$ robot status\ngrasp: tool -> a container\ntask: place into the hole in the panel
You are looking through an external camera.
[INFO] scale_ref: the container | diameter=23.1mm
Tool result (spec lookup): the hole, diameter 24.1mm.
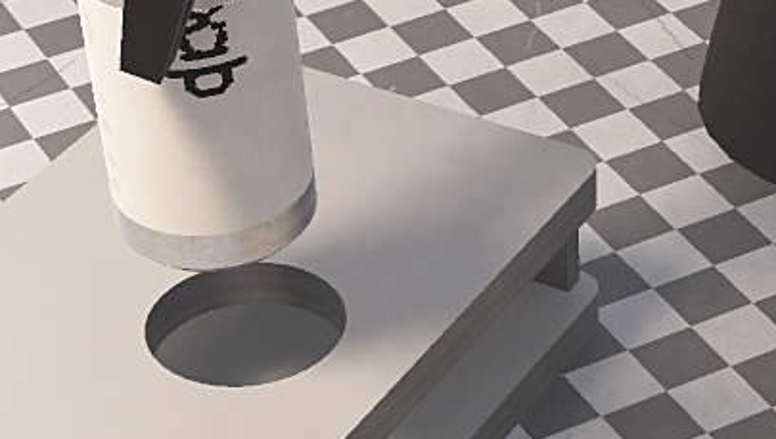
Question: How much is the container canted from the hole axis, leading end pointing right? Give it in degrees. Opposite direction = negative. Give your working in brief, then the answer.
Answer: Leading end at (219,221)
20 mm back along its center line: (198,77)
If it were straight, that would be at (202,75)
The difference has a component of 4.9 px left
At about 9.05 px/mm, that's 4.9 / 9.05 = 0.5 mm
Its upper end leans asin(0.5 / 20) = 1° that way, so its leading end points right
=> 1
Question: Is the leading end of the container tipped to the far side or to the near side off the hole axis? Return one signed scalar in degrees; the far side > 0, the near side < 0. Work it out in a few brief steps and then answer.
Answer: If it were straight, the container would be seen about 55° from end-on
It's seen about 54° from end-on
Its upper end leans 55 - 54 = 1° to the near side, so its leading end points to the far side
=> 1
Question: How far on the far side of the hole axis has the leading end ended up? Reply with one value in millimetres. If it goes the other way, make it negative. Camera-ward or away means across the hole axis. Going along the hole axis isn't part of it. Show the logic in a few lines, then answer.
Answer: Leading end at (219,221), hole at (245,322)
Gap along the axis ≈ 16.0 mm
Pushed straight in, it lands at (231,329)
Its miss has a component of 5.5 px to the near side
Scale that way ≈ 5.13 px/mm
Offset = 5.5 / 5.13 = 1.1 mm
=> -1.1
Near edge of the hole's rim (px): (253,385)
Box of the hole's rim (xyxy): [144, 262, 346, 386]
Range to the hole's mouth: 33.8 cm
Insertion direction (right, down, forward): [0.03, 0.81, 0.59]
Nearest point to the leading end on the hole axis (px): (233,214)
